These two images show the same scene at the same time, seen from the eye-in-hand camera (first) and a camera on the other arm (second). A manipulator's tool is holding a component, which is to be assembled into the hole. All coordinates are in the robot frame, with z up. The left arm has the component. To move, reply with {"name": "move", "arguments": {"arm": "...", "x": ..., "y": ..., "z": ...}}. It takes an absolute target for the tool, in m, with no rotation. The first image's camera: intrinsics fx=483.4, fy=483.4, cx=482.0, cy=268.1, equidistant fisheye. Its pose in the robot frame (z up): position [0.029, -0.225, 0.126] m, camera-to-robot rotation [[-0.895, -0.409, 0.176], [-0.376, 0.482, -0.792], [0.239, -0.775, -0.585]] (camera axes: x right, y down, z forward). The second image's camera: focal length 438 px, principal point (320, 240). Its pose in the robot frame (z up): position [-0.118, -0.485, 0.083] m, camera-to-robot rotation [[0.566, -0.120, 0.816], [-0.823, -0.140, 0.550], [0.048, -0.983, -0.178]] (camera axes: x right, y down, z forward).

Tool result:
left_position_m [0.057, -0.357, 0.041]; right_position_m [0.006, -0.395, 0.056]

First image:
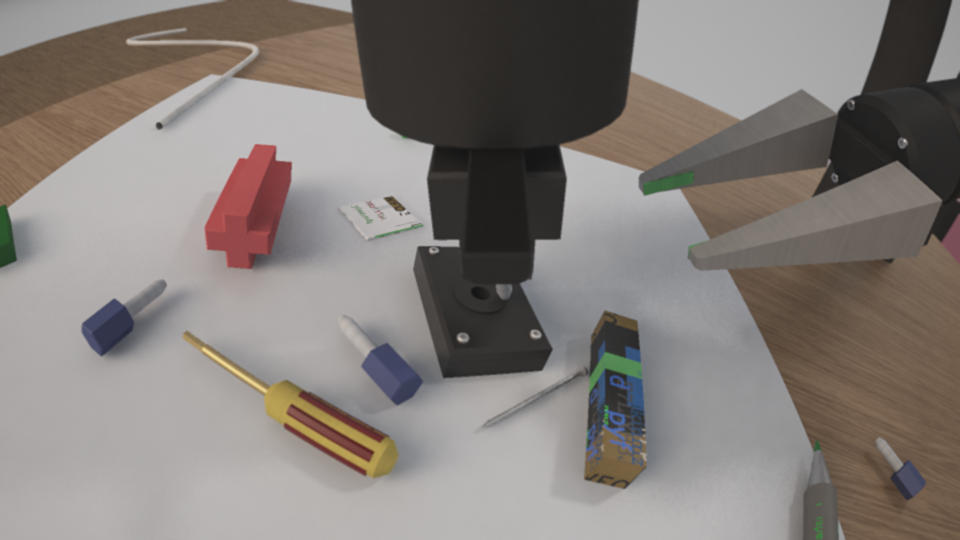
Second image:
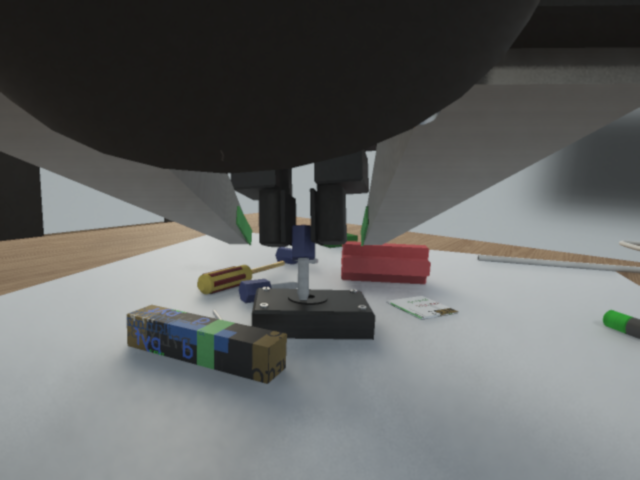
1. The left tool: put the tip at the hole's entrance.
{"name": "move", "arguments": {"arm": "left", "x": 0.066, "y": -0.354, "z": 0.040}}
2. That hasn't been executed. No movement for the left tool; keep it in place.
{"name": "move", "arguments": {"arm": "left", "x": 0.057, "y": -0.357, "z": 0.041}}
